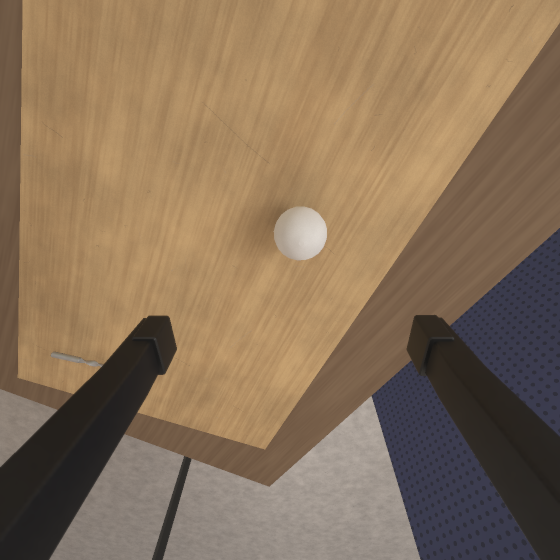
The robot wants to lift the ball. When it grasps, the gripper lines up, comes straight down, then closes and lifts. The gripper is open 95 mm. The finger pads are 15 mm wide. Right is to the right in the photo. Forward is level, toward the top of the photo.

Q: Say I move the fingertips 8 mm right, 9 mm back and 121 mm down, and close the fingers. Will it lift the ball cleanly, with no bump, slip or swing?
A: No

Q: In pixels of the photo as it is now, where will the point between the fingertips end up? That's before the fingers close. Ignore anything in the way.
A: (300, 244)

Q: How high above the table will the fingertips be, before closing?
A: 36 mm

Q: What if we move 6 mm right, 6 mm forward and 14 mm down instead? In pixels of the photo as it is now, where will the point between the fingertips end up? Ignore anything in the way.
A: (305, 302)

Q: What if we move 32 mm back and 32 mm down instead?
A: (289, 342)

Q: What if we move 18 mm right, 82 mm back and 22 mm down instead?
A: (318, 418)

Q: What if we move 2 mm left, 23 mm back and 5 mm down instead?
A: (284, 366)

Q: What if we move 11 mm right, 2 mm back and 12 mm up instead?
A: (320, 358)

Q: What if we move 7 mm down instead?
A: (290, 322)

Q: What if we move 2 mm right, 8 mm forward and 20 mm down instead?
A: (295, 291)

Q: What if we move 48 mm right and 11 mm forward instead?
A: (417, 312)
